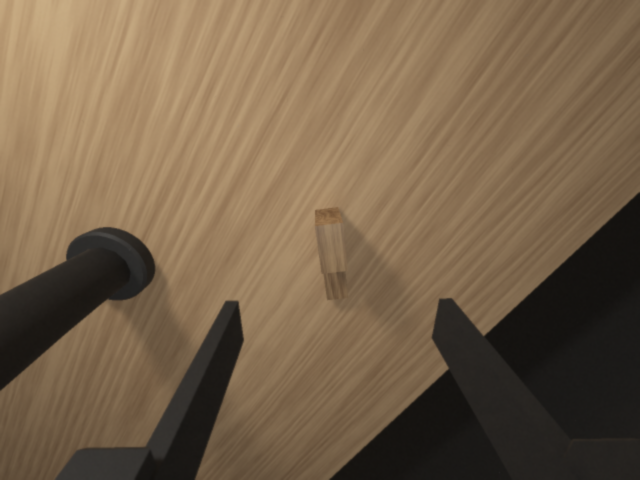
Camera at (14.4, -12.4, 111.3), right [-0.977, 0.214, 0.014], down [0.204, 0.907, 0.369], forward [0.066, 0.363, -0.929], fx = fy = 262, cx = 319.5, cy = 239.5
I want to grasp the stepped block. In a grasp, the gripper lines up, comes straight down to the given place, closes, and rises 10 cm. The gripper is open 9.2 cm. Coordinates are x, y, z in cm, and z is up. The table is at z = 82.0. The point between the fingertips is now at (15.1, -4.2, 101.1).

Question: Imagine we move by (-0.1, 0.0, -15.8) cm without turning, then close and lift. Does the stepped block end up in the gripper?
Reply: Yes.

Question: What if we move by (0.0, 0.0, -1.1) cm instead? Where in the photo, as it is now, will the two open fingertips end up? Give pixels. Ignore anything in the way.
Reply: (247, 306) and (425, 304)

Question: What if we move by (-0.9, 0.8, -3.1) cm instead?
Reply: (273, 294) and (428, 292)

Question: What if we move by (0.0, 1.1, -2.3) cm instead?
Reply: (258, 309) and (418, 307)

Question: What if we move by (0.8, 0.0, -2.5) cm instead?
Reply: (239, 294) and (402, 292)

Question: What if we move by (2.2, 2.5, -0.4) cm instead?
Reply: (218, 361) and (393, 359)
